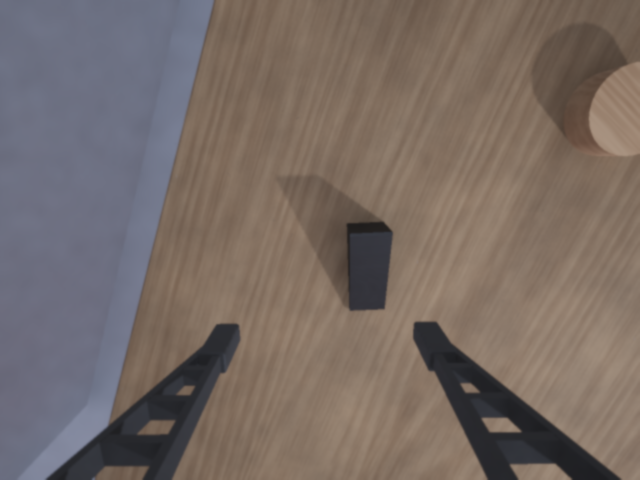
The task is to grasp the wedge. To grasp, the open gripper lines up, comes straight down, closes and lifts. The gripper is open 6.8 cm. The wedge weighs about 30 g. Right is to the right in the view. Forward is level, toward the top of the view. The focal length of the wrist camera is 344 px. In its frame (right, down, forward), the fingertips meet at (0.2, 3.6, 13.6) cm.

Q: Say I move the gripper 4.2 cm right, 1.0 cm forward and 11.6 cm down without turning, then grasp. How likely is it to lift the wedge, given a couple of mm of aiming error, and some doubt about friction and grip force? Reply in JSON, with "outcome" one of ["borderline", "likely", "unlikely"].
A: {"outcome": "likely"}

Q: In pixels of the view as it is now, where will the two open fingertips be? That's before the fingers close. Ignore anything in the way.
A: (336, 237) and (432, 236)

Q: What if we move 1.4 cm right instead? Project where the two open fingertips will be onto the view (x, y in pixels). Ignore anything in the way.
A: (274, 333) and (447, 331)

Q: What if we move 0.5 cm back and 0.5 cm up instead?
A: (238, 351) and (415, 349)
